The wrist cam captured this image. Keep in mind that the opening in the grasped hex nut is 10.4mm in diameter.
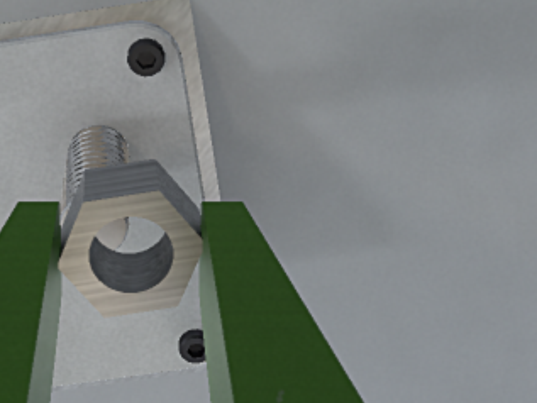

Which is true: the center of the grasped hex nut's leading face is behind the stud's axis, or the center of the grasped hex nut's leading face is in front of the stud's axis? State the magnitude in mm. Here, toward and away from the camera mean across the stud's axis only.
in front, 4 mm
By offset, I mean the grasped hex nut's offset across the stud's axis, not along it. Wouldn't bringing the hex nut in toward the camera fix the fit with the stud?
No
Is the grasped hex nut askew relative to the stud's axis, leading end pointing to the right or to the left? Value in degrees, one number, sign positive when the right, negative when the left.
-1
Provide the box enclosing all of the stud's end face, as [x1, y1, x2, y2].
[58, 197, 128, 257]
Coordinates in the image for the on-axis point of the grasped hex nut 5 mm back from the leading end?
(130, 239)
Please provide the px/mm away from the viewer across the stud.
6.3
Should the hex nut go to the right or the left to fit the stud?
It should go to the left.
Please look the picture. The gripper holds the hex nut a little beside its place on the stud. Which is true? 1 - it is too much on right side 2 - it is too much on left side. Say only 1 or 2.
1
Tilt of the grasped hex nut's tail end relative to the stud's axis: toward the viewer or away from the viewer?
toward
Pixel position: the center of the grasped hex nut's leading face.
(129, 218)
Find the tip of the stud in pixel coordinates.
(93, 227)
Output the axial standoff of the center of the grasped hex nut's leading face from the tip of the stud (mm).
3 mm
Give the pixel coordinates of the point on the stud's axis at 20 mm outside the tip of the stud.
(85, 333)
